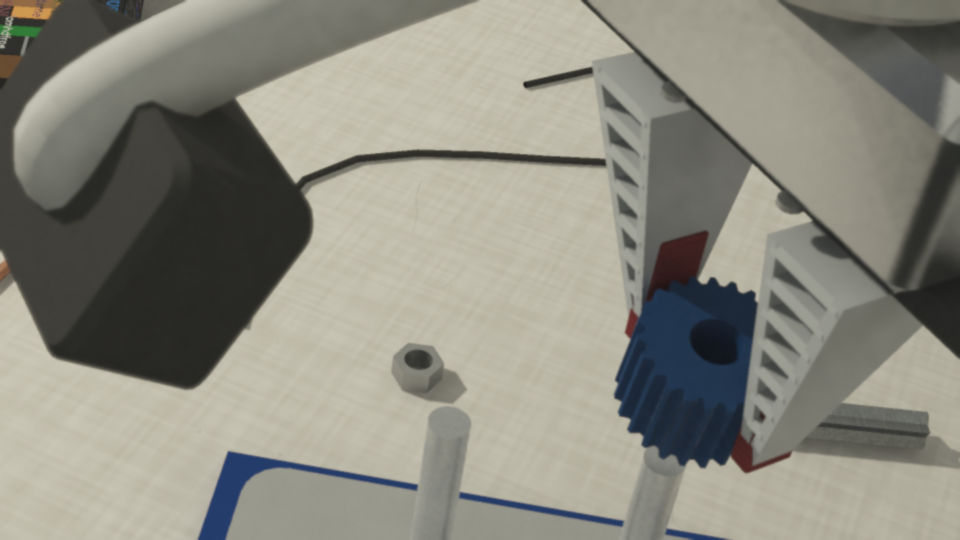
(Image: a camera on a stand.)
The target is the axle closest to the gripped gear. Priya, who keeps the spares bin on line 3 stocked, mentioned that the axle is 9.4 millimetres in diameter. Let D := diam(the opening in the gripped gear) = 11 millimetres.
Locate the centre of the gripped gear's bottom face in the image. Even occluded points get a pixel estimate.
(689, 400)
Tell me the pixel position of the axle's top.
(665, 459)
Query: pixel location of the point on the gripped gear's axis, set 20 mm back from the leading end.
(714, 346)
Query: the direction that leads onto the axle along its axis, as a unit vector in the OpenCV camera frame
[-0.12, 0.76, 0.64]
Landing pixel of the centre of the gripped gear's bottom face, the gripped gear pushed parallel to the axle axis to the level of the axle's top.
(671, 457)
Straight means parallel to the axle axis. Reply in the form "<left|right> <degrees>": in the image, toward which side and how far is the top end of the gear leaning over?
right 4.7
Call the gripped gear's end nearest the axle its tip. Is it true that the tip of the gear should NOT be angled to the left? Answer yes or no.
yes
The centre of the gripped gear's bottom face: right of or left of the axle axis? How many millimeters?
right, 1.2 mm
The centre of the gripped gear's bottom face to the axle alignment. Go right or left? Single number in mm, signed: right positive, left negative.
-1.2
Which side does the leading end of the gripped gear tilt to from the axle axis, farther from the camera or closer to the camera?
farther
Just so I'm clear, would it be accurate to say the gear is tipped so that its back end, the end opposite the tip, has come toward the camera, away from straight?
Yes
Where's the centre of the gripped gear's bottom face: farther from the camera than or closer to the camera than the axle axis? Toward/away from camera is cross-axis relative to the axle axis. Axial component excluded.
farther
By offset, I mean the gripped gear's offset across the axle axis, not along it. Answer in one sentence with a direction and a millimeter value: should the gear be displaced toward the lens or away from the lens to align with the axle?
It should be displaced 1.2 mm toward the lens.
